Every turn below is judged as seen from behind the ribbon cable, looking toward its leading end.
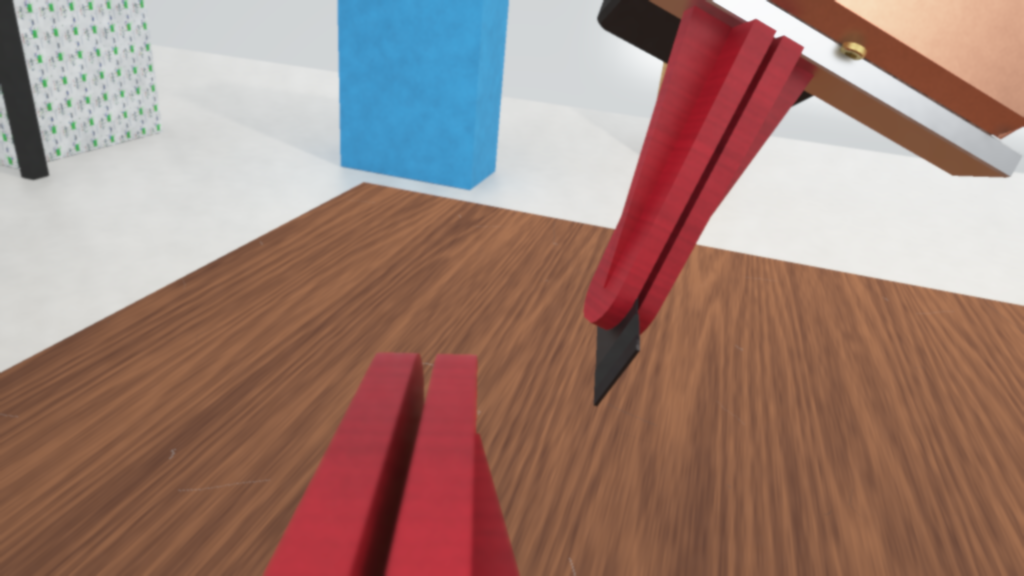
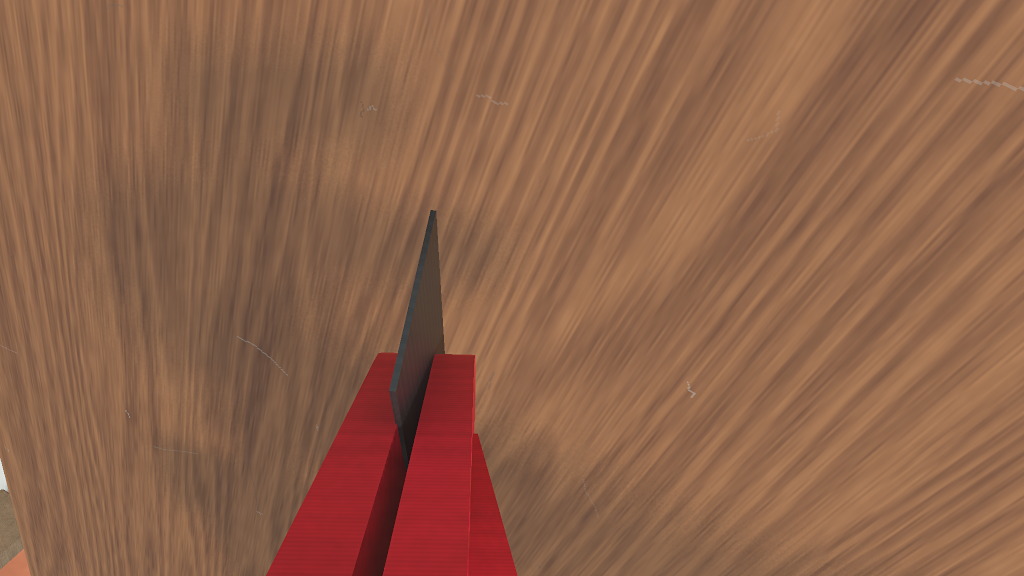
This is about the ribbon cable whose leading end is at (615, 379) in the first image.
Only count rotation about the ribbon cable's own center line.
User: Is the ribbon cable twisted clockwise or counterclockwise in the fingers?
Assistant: Clockwise
